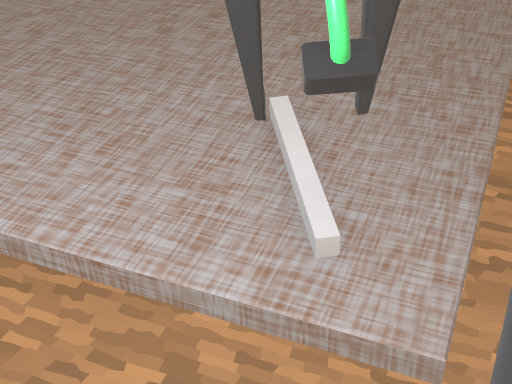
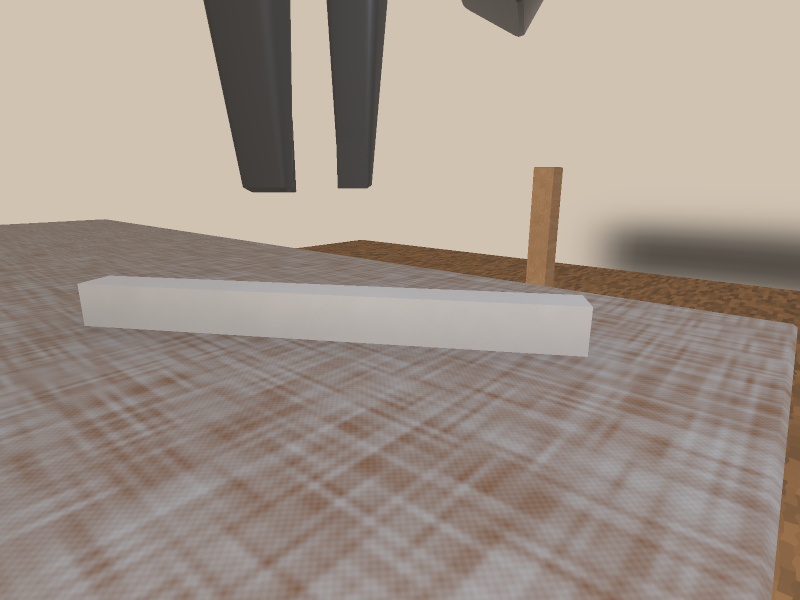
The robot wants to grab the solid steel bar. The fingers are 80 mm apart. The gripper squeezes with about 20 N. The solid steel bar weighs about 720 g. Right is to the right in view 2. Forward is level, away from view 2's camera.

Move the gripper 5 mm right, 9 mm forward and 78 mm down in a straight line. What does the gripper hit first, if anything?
The table
